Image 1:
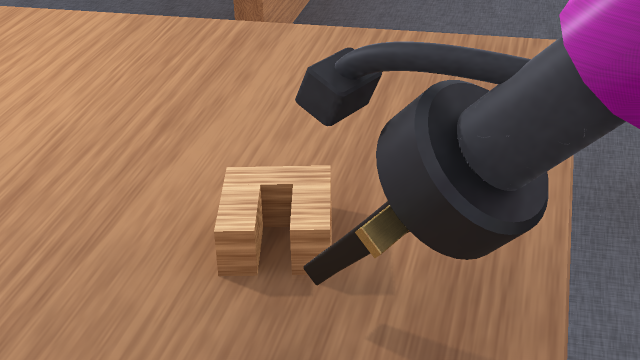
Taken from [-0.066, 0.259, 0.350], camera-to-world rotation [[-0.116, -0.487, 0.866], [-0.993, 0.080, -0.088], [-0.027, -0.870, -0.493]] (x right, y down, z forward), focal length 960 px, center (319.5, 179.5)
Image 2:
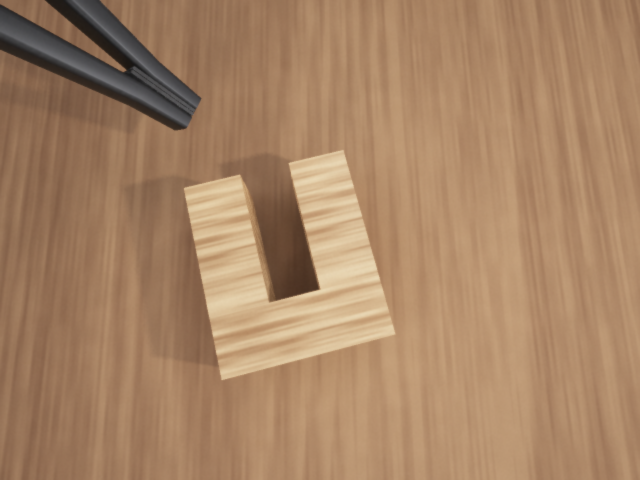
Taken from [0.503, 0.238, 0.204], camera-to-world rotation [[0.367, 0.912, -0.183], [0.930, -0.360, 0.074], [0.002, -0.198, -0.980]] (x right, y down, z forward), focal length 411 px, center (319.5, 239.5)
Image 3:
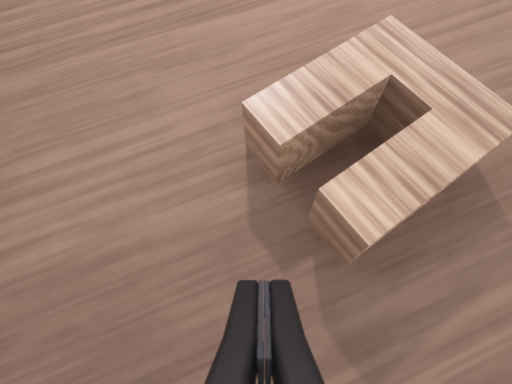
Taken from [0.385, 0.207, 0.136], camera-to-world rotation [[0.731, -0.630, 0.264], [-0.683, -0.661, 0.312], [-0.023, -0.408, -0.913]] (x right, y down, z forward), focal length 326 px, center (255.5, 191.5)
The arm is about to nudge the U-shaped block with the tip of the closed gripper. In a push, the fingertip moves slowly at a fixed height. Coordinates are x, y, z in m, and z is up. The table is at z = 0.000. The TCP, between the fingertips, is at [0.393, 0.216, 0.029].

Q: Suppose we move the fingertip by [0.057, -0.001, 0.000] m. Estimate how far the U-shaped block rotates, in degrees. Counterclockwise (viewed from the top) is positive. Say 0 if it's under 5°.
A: 13
